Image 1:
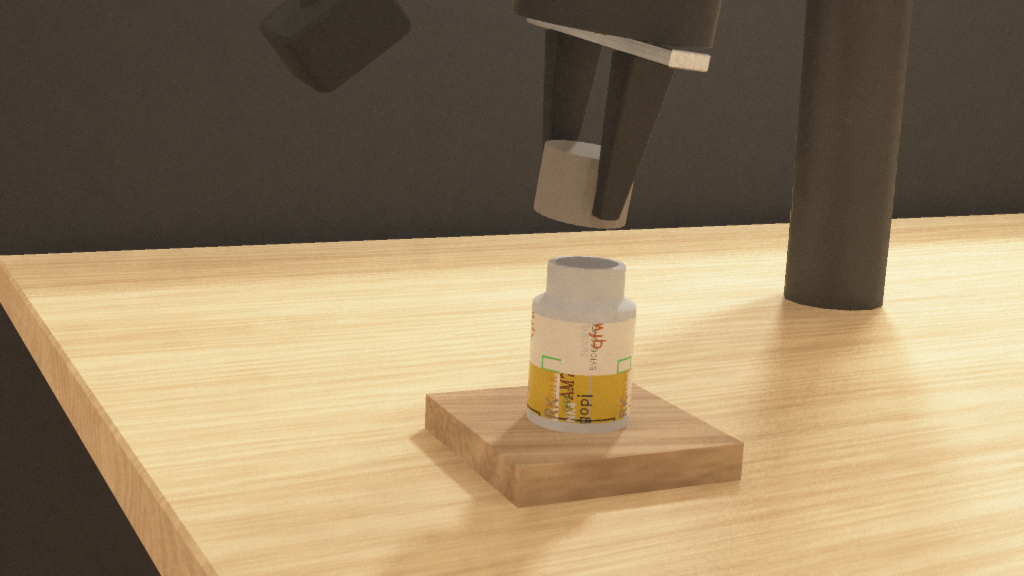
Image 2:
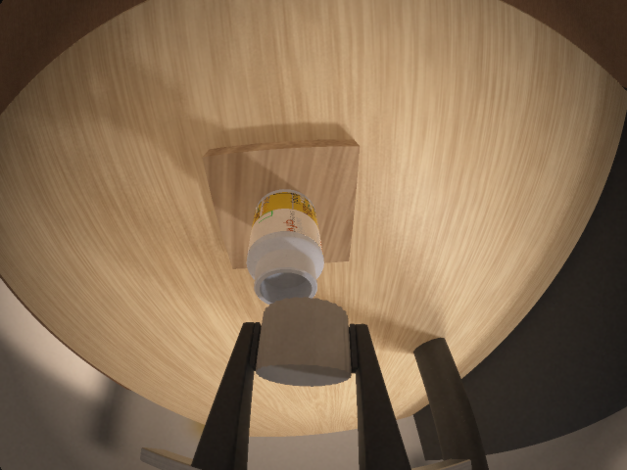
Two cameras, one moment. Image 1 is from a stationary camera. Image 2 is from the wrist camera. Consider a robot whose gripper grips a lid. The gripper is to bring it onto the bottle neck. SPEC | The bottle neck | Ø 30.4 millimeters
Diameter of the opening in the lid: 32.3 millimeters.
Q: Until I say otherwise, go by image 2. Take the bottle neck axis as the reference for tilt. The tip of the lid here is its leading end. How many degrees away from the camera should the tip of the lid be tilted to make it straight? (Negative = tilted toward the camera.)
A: 5°

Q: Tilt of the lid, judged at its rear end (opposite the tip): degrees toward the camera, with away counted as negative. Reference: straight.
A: -5°

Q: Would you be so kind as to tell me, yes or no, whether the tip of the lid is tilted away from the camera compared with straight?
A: No

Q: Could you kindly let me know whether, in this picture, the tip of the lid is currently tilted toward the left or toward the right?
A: The tip is tilted toward the right.

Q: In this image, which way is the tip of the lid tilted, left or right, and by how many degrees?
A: Right, 6 degrees

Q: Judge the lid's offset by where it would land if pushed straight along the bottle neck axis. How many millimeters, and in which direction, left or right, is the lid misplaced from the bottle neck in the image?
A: 8.1 mm, right

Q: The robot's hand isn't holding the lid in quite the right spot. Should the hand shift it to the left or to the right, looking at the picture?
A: It should shift it to the left.
